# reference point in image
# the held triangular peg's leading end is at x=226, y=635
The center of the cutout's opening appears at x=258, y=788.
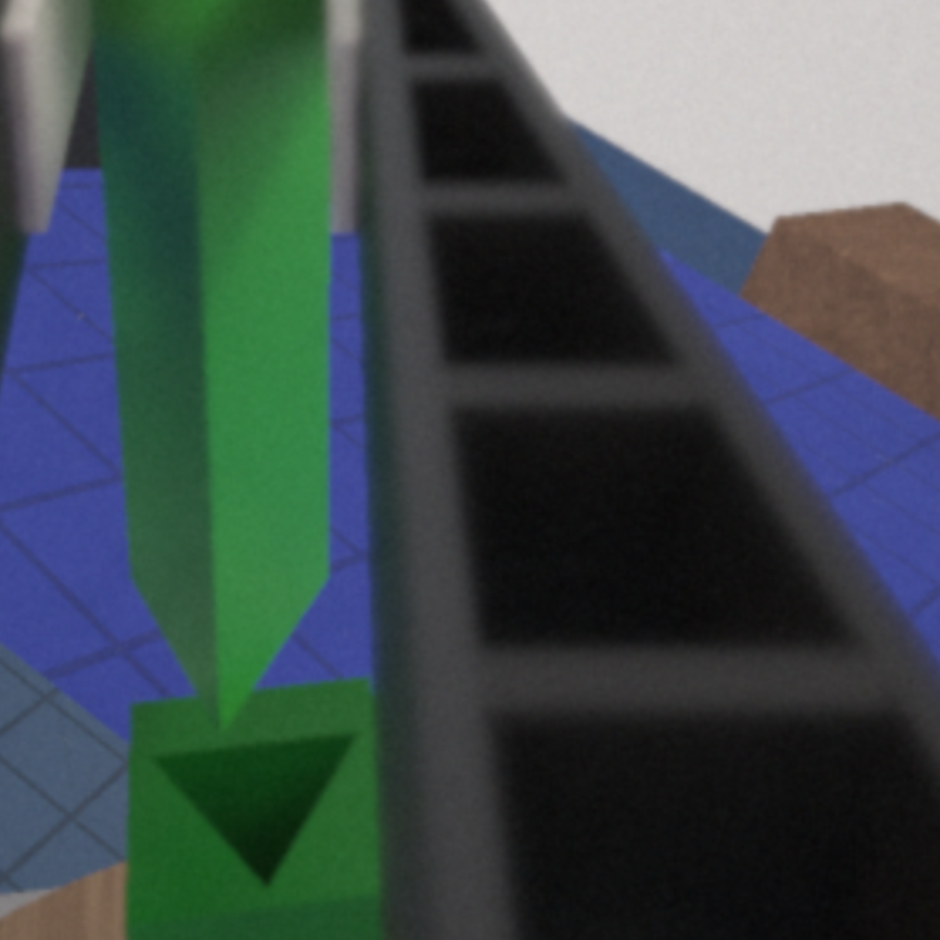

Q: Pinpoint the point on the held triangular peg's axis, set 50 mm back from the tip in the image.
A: x=210, y=185
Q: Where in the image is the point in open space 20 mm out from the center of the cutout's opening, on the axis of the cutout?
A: x=243, y=582
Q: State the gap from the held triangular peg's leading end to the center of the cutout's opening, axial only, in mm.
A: 10.6 mm
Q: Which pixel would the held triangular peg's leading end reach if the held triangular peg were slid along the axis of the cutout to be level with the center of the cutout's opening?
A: x=234, y=739
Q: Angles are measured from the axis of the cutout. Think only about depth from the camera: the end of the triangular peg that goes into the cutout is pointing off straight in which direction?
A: Away from the camera
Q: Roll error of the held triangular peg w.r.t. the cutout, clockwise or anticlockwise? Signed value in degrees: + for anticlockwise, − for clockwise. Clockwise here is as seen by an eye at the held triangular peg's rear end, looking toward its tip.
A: -5.8
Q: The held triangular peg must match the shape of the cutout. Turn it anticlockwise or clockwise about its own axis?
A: anticlockwise
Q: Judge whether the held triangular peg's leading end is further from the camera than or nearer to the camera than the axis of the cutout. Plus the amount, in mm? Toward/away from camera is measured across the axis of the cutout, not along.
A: further, 6.5 mm
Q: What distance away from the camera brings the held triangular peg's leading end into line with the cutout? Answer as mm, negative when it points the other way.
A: -6.5
